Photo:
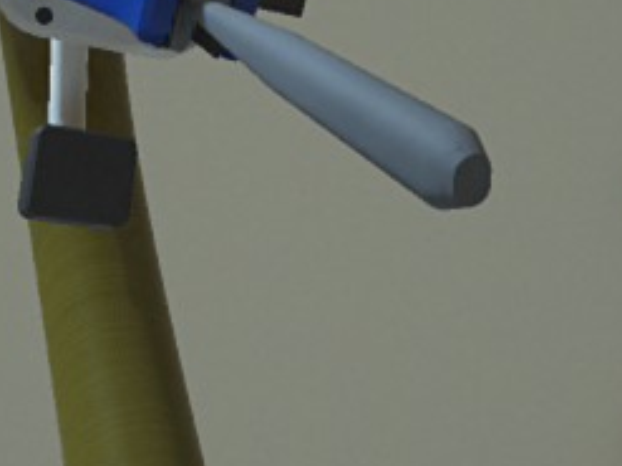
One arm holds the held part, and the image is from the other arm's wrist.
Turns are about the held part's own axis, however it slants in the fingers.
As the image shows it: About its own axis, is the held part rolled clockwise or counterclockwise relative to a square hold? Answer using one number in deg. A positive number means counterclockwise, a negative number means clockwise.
18
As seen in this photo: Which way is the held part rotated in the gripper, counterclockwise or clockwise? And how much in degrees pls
18 deg counterclockwise
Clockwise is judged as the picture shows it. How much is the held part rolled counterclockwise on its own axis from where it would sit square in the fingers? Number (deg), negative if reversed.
18
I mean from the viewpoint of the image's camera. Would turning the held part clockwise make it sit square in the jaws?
yes
